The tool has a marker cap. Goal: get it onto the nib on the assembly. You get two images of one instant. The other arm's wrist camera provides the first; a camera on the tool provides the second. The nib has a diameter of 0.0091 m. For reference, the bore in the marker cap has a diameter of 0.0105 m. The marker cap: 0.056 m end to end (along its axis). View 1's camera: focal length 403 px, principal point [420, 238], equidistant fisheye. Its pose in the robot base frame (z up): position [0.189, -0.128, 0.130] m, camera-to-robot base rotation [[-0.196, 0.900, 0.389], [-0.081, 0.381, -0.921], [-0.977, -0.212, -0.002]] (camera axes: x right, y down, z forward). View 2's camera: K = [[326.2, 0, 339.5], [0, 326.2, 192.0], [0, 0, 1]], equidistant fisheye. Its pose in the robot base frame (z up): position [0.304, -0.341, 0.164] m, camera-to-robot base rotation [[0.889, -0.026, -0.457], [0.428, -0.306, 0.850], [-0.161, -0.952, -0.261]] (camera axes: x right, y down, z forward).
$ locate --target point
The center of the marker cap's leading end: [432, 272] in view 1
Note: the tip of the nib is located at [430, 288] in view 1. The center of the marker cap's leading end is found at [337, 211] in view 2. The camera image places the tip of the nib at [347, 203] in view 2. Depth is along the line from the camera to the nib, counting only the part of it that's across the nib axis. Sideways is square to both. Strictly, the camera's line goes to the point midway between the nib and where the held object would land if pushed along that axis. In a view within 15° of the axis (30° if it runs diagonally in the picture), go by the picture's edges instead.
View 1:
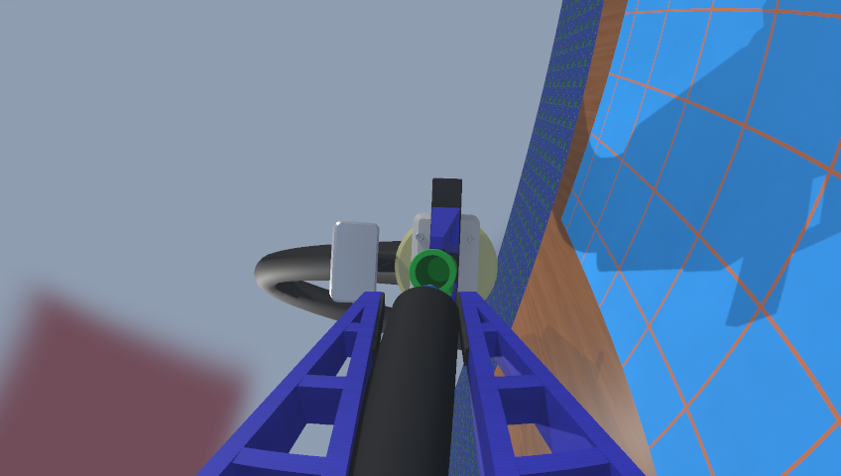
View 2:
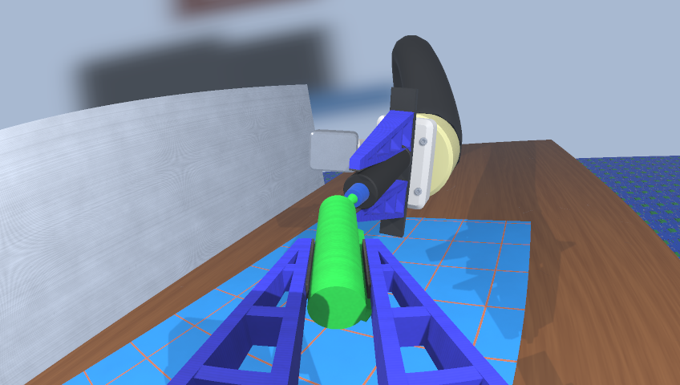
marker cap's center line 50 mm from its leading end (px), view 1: [440, 268]
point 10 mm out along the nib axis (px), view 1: [433, 272]
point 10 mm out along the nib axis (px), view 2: [337, 212]
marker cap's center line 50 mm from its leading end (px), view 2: [336, 294]
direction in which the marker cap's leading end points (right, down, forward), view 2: [0.00, -0.37, 0.93]
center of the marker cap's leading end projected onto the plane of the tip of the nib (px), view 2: [347, 202]
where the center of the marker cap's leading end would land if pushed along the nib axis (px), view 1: [429, 288]
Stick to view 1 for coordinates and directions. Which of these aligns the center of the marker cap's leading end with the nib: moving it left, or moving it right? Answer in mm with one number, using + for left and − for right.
0
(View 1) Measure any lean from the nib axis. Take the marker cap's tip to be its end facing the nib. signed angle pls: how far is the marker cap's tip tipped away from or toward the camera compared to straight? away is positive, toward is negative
-25°
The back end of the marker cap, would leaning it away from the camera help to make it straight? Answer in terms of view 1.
No
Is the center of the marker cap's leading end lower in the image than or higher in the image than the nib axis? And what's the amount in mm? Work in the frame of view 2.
0 mm
